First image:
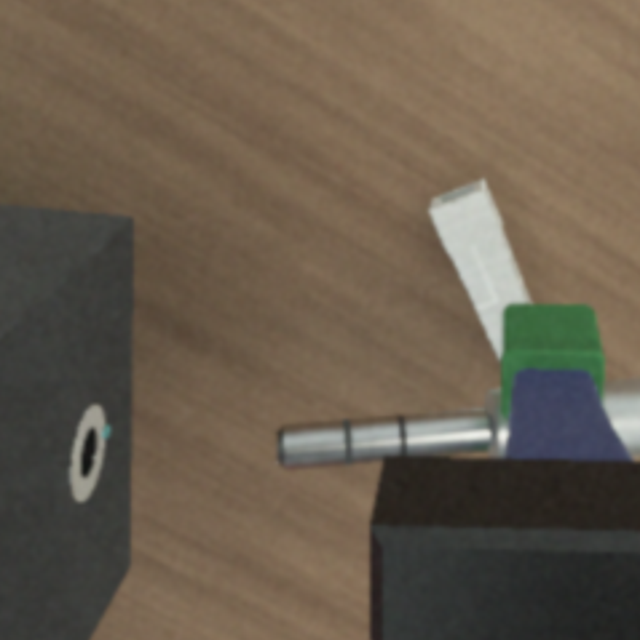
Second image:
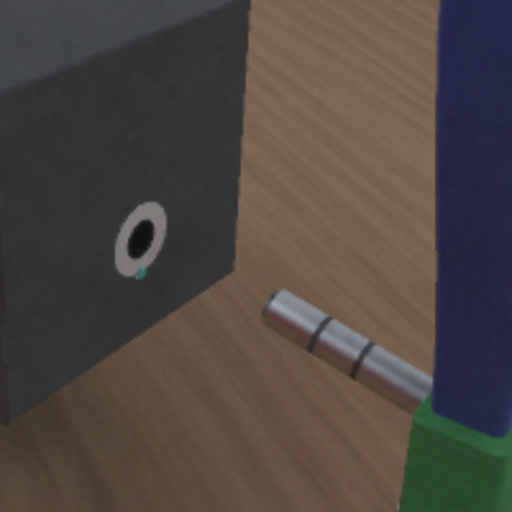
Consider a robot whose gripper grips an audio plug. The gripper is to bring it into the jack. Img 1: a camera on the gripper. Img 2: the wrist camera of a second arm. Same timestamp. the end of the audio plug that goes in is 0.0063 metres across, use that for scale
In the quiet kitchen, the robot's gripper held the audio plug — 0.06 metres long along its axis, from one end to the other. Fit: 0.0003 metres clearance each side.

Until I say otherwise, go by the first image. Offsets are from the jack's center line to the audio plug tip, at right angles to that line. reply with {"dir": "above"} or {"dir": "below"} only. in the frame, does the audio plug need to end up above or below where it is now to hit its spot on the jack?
{"dir": "below"}
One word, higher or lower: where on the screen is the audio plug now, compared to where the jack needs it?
higher
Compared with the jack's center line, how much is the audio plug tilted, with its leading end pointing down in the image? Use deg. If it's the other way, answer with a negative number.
+10.1
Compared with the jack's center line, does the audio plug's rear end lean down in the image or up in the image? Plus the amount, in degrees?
up, 10.1 degrees
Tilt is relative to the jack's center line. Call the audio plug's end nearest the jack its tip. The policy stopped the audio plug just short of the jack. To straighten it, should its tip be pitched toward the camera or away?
Its tip should be pitched away from the camera.
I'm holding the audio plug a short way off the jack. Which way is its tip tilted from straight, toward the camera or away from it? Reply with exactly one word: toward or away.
toward
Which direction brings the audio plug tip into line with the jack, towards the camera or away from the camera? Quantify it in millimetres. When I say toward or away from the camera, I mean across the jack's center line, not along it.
towards, 2 mm
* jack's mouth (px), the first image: (88, 452)
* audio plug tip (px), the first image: (277, 448)
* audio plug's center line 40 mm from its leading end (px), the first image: (559, 423)
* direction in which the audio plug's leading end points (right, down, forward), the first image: [-0.98, 0.05, -0.21]
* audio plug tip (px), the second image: (269, 304)
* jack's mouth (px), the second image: (140, 239)
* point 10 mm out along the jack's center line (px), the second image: (188, 260)
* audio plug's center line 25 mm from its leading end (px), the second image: (409, 389)
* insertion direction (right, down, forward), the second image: [-0.81, -0.29, 0.51]
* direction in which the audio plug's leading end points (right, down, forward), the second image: [-0.83, -0.45, 0.34]
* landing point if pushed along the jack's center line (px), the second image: (147, 249)
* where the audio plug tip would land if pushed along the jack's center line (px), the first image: (95, 432)
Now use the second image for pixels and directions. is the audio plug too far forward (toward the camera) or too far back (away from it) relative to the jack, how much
too far back, 3 mm
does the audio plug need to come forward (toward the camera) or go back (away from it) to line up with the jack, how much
forward, 3 mm
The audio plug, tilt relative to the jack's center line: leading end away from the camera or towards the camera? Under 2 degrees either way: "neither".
towards
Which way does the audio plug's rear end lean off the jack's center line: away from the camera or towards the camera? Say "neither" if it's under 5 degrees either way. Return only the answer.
away
